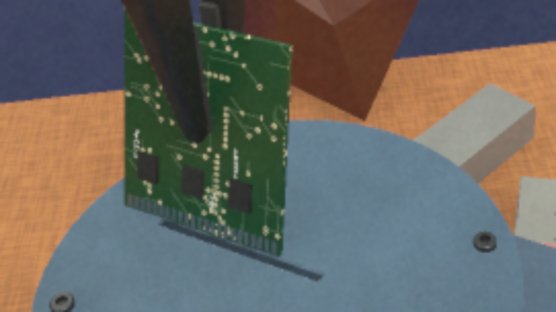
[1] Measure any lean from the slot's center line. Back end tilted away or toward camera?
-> away

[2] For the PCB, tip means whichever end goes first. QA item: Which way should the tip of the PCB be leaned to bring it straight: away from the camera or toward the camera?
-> The tip should be leaned 11° away from the camera.

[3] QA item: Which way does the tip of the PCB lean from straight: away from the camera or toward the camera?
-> The tip leans 11° toward the camera.

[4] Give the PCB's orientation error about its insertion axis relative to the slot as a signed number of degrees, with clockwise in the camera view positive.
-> -2°

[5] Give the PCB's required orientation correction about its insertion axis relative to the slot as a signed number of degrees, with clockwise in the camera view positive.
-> 2°

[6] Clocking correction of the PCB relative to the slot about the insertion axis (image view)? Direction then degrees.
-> CW 2 deg

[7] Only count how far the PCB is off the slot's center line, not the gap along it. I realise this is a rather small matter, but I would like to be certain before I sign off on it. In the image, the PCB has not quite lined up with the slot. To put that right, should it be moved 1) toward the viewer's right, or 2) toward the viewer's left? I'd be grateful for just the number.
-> 1

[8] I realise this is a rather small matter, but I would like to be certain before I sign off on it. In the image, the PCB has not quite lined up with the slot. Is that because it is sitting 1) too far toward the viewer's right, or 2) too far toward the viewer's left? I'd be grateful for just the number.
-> 2

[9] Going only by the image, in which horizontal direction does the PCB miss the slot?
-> Leftward

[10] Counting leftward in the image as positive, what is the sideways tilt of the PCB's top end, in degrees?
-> -10°

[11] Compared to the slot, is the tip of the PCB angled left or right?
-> Left.

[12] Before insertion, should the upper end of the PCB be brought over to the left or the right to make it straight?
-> left

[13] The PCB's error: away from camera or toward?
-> Away from the camera.

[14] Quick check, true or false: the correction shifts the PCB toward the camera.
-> True

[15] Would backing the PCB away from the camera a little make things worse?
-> Yes
